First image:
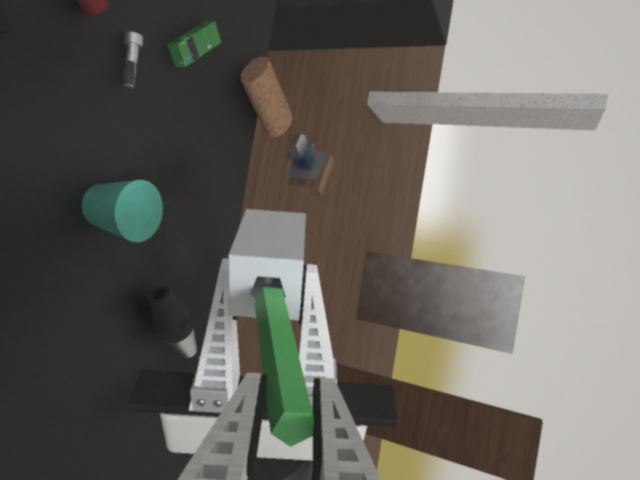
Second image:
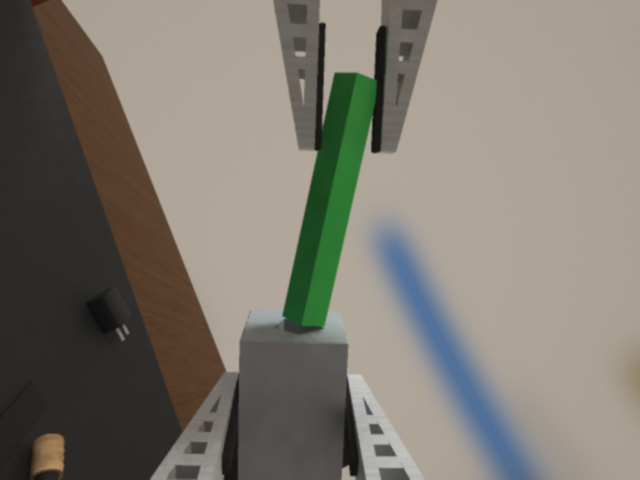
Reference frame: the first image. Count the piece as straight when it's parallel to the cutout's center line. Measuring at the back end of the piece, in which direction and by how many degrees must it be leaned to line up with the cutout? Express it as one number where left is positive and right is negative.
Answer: +10.0°
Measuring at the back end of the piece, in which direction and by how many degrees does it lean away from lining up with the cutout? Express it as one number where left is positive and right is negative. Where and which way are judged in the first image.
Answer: -10.0°
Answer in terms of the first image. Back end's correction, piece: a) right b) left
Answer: b
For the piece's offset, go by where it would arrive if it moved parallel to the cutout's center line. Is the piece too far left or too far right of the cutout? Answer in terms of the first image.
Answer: right
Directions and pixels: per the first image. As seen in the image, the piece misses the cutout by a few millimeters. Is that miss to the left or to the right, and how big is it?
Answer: To the right, 1.6 mm
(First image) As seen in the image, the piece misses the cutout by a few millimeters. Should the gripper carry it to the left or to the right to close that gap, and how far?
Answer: To the left, 1.6 mm
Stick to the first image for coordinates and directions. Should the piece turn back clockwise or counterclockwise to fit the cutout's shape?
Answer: counterclockwise
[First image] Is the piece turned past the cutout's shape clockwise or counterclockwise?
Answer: clockwise
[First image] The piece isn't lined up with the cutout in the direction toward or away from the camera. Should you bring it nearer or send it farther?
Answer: Nearer
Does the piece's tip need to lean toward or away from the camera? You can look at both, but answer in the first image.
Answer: It needs to lean toward the camera.
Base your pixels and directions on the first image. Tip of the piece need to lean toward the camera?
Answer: Yes
